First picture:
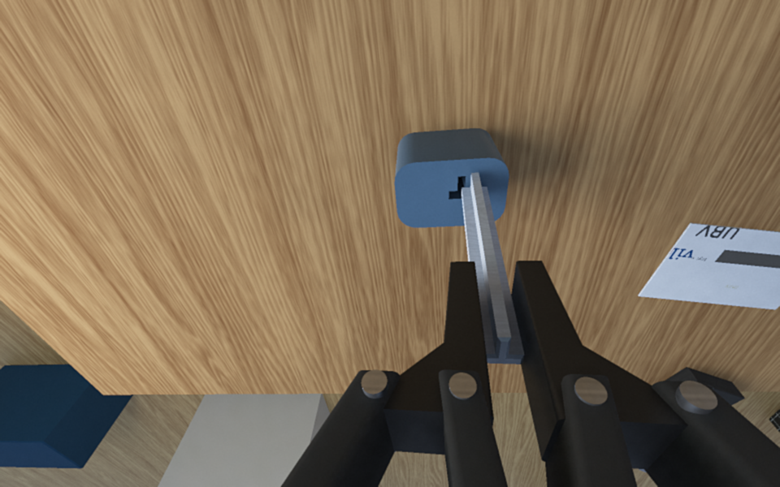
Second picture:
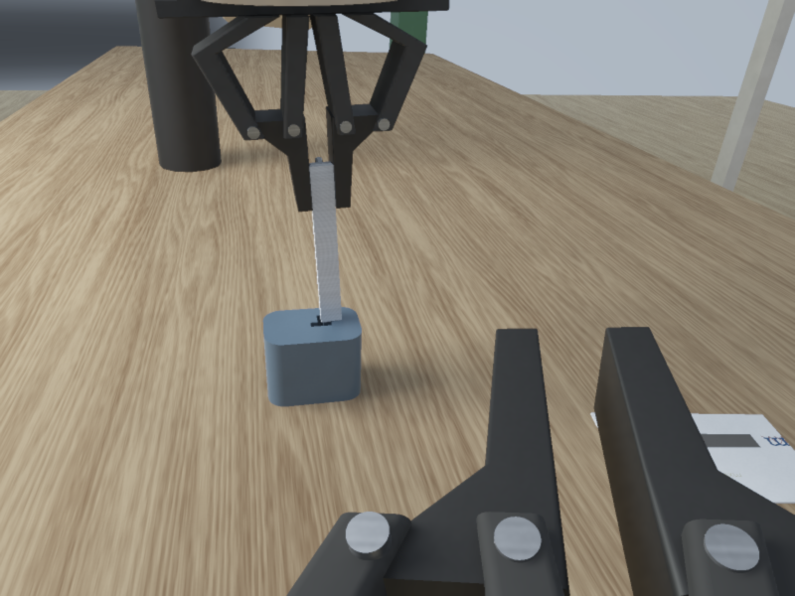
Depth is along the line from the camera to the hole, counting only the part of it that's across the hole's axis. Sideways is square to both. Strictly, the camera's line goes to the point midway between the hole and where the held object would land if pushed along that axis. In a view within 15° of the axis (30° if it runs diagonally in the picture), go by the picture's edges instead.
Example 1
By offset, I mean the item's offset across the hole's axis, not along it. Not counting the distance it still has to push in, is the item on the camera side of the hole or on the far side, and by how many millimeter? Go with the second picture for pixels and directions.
On the far side, 2.5 mm.

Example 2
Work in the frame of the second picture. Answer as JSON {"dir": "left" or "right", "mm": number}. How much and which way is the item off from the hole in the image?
{"dir": "right", "mm": 4.7}

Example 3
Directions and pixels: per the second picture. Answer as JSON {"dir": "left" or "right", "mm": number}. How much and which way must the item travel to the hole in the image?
{"dir": "left", "mm": 4.7}

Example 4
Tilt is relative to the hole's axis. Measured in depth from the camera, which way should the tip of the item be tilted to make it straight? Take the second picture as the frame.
Toward the camera

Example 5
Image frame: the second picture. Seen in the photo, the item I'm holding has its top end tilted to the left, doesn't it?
Yes

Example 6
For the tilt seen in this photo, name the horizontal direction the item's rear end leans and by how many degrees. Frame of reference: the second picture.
Left, 3.0°
